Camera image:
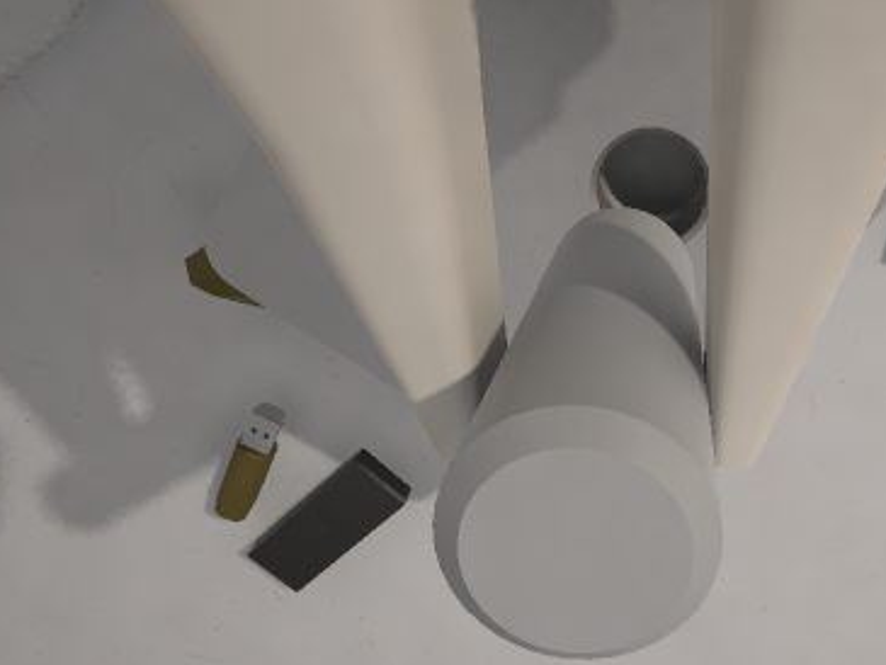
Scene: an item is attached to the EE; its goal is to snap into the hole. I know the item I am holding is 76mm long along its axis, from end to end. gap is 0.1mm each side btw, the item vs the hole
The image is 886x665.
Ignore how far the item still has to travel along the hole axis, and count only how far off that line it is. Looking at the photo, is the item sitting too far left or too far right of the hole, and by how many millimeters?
Too far left, 3 mm
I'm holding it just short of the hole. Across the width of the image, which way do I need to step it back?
To the right.
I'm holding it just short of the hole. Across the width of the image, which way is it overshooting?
To the left.
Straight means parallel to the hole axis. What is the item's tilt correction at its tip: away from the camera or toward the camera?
The tip needs 7° toward the camera.
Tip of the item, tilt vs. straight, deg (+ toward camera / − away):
-7°
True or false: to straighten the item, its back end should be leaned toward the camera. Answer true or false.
false
